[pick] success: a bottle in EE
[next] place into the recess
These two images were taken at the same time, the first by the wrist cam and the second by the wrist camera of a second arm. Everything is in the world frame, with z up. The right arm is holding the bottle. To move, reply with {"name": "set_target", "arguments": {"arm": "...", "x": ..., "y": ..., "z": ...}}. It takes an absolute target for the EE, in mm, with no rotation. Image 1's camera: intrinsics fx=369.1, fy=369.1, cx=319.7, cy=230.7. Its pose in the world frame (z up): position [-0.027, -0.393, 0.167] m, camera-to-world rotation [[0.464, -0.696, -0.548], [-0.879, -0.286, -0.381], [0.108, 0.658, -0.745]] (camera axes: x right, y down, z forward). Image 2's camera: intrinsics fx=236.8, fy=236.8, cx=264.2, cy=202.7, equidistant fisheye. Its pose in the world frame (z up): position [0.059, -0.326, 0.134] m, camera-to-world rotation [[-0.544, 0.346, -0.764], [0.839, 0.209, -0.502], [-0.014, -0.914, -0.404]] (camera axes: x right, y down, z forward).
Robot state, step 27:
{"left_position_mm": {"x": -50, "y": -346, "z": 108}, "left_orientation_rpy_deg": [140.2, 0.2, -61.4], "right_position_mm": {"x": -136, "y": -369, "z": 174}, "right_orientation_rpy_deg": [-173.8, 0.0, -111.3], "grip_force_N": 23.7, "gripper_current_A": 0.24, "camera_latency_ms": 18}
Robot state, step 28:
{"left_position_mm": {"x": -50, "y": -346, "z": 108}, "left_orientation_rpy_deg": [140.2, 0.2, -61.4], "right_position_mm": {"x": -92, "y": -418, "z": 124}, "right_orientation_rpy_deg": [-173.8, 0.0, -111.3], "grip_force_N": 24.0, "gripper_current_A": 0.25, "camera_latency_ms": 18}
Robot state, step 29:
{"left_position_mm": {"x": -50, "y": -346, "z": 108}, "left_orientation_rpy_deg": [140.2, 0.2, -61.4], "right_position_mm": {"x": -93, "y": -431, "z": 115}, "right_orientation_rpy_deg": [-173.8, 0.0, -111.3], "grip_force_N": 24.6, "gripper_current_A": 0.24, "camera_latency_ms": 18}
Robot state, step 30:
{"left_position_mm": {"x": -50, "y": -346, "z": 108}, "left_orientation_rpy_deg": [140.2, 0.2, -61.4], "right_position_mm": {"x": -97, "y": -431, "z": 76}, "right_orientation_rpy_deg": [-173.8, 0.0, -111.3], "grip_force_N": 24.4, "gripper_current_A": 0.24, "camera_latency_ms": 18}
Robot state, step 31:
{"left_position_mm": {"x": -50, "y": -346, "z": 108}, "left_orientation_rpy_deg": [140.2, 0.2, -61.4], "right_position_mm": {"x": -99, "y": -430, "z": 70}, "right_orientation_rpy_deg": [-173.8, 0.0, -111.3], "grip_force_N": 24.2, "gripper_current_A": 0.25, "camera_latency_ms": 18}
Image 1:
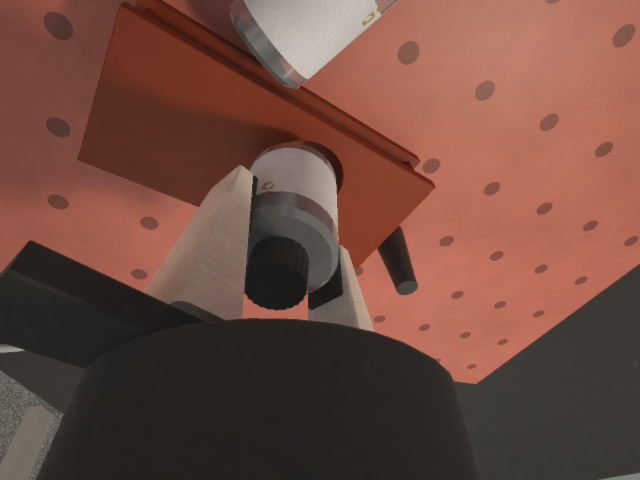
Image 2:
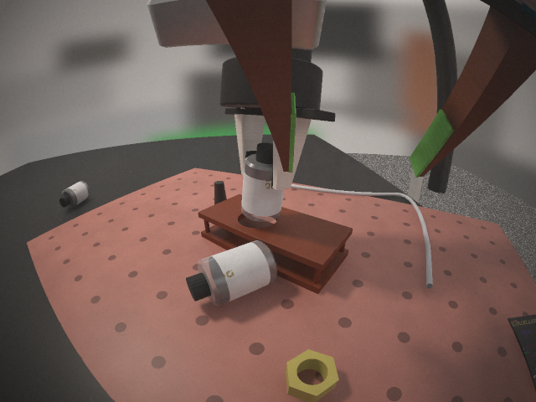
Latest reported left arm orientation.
[140.2, 0.2, -61.4]
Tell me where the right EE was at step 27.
{"x": -136, "y": -369, "z": 174}
